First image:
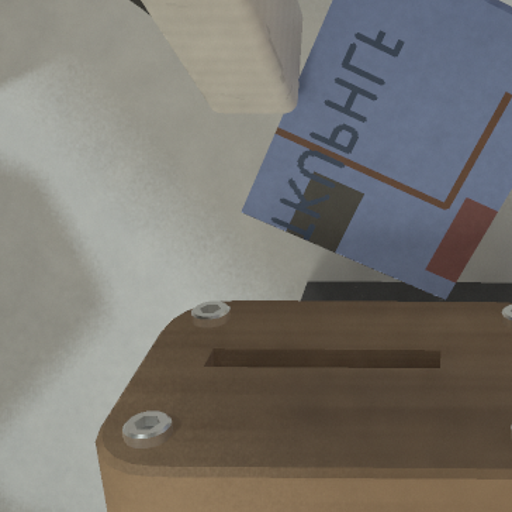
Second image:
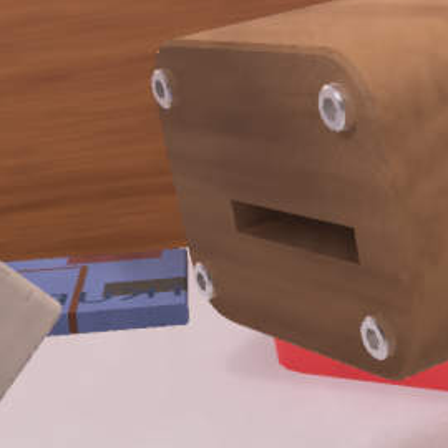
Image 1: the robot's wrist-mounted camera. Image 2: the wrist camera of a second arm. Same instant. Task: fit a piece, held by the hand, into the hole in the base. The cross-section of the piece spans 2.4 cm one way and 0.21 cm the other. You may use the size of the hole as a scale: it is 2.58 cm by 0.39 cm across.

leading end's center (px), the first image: (346, 253)
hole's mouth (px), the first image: (324, 358)
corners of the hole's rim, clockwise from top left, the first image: (212, 348), (441, 350), (440, 368), (203, 366)
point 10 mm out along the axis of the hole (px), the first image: (319, 276)
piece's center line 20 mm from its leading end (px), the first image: (424, 100)
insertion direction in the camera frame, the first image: [-0.01, 0.93, 0.37]
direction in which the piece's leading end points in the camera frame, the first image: [-0.45, 0.77, 0.45]
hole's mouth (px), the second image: (291, 230)
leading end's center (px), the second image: (187, 283)
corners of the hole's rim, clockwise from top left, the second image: (230, 199), (353, 227), (360, 265), (237, 232)
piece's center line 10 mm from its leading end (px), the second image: (88, 291)
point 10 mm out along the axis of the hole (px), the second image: (207, 257)
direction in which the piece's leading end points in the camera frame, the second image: [0.98, -0.08, 0.16]
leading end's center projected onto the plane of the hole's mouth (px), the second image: (283, 250)
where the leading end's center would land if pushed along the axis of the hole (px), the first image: (350, 346)
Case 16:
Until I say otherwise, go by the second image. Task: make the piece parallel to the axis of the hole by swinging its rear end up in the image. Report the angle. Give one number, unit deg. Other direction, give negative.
-14
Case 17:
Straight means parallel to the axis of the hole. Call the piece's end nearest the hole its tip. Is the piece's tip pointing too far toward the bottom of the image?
Yes
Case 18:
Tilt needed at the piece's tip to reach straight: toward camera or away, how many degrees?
Away, 24°
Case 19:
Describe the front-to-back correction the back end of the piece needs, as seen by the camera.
Leaning toward the camera
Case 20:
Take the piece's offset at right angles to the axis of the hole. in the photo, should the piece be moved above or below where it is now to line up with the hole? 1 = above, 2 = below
1
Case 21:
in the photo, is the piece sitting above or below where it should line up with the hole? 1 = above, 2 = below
2
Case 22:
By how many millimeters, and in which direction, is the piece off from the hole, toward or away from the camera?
3 mm away from the camera
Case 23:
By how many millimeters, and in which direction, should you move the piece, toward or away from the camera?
3 mm toward the camera
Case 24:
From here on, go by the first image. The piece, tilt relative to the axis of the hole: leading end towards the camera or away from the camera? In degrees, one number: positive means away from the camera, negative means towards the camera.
+12
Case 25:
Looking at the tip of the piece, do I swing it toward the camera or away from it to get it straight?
Toward
